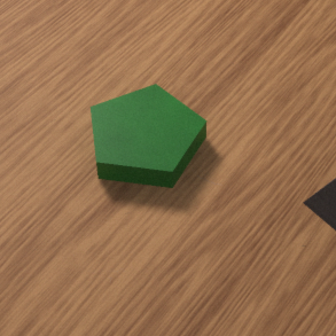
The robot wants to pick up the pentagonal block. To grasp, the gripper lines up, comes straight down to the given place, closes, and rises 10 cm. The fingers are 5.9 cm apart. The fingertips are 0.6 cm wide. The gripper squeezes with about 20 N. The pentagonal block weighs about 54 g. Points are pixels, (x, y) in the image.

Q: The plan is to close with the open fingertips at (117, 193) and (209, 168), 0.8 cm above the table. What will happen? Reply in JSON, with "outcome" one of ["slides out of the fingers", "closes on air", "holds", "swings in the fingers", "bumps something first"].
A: {"outcome": "slides out of the fingers"}
